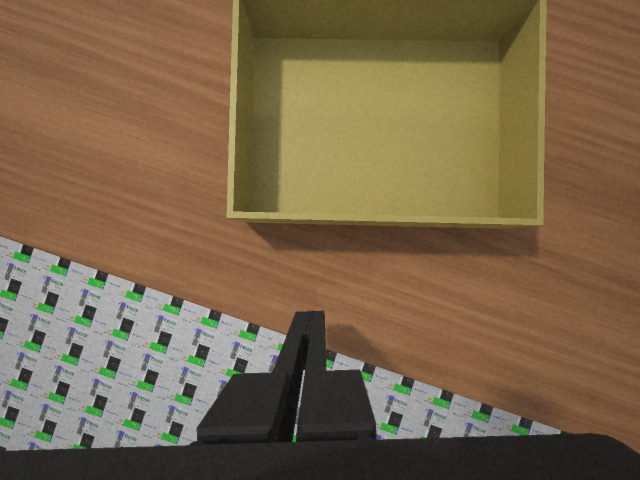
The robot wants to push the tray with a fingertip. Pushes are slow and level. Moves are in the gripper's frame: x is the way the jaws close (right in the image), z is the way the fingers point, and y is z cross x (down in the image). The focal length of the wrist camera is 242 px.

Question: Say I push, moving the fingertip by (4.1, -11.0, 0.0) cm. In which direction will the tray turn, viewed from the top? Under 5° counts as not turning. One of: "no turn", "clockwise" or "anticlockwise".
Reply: no turn

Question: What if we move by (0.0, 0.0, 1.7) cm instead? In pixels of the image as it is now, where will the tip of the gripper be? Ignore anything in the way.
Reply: (312, 316)

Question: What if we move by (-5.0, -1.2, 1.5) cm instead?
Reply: (241, 302)
